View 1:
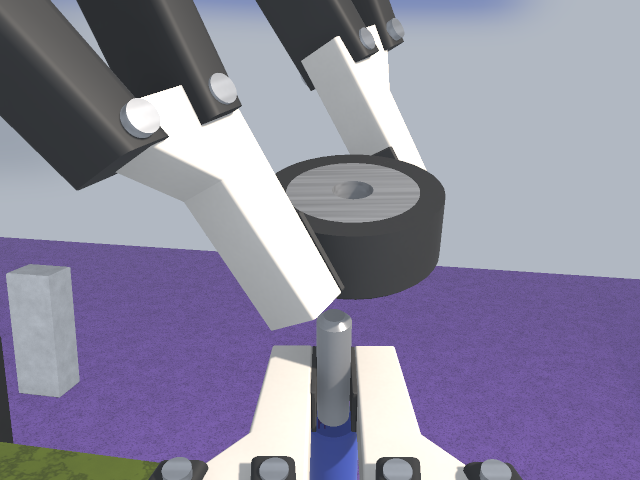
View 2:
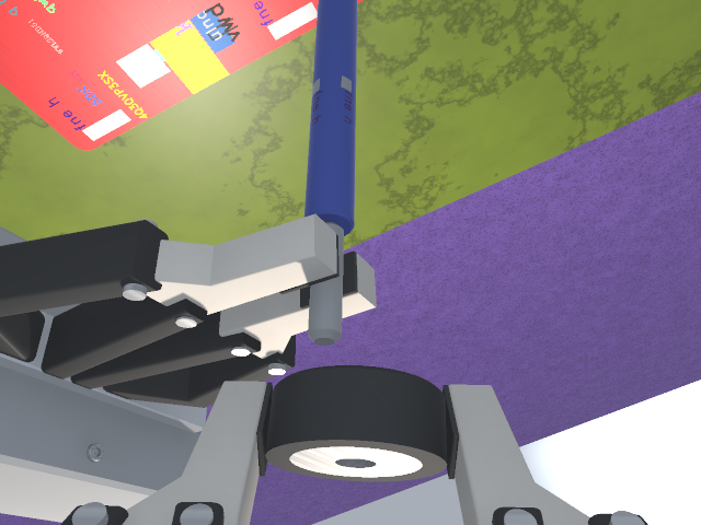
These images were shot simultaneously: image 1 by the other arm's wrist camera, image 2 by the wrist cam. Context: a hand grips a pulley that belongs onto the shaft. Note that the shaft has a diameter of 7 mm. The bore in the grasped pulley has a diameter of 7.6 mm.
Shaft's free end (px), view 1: x=334, y=315
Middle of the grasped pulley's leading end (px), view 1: x=352, y=250
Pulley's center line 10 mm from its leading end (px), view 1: x=352, y=204
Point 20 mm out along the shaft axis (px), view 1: x=335, y=224
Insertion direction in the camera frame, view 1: [0.00, 0.87, 0.49]
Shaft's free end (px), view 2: x=324, y=341
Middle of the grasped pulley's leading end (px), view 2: x=358, y=394
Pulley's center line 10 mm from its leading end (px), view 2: x=356, y=446
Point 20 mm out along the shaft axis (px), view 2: x=320, y=440
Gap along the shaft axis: 11.0 mm
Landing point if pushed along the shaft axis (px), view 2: x=359, y=342
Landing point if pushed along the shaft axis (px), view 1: x=350, y=296

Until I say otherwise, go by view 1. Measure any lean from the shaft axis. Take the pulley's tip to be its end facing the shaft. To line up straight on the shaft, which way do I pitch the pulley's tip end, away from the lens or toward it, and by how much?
Toward the lens, 2°

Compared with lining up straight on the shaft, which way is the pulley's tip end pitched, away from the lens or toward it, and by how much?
Away from the lens, 2°

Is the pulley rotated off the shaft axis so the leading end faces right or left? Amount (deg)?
1° right

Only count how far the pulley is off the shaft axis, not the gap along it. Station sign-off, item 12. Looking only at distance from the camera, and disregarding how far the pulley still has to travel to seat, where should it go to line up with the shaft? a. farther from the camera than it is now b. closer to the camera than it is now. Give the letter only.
b

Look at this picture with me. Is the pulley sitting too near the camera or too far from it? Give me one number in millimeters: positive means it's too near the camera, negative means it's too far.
-6.3 mm

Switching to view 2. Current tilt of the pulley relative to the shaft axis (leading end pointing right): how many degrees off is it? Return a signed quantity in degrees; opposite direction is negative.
+2
